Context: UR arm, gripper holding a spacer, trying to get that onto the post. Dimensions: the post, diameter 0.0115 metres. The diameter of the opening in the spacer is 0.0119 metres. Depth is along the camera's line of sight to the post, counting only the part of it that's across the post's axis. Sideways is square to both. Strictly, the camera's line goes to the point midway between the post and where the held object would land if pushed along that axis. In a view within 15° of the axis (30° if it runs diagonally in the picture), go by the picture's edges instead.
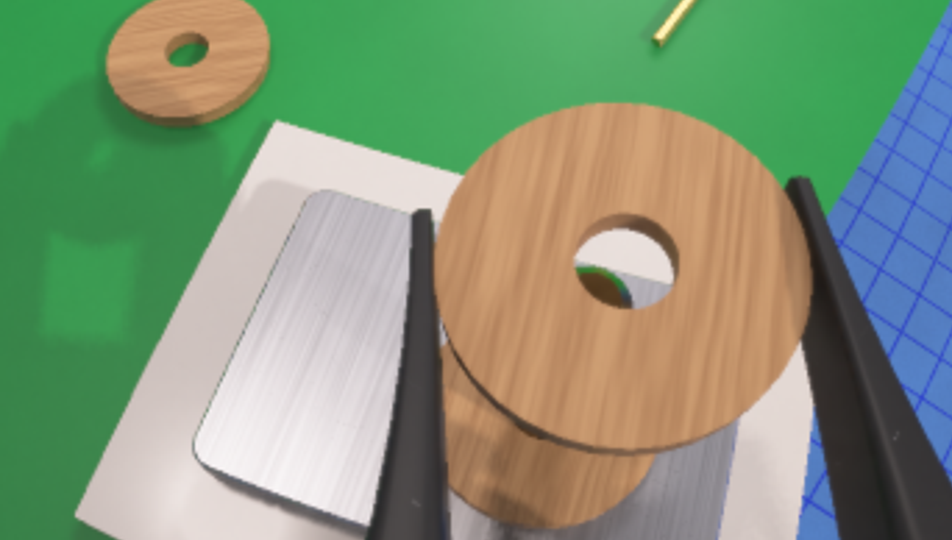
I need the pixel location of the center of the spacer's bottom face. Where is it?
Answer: x=622, y=275

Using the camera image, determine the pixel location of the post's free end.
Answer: x=592, y=298

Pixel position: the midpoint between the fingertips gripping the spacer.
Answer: x=613, y=210

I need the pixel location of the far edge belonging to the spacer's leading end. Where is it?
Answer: x=680, y=133

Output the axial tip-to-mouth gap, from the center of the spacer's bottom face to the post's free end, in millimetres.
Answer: 10.0

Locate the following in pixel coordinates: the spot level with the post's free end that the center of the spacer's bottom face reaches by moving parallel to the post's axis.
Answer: x=606, y=309

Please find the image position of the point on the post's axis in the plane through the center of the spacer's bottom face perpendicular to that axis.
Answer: x=607, y=263

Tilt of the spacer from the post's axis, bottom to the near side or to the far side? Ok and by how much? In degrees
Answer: 4° to the far side

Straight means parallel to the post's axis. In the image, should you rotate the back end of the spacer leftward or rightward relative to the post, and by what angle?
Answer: Rightward, 3°

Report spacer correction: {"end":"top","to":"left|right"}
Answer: {"end":"top","to":"right"}
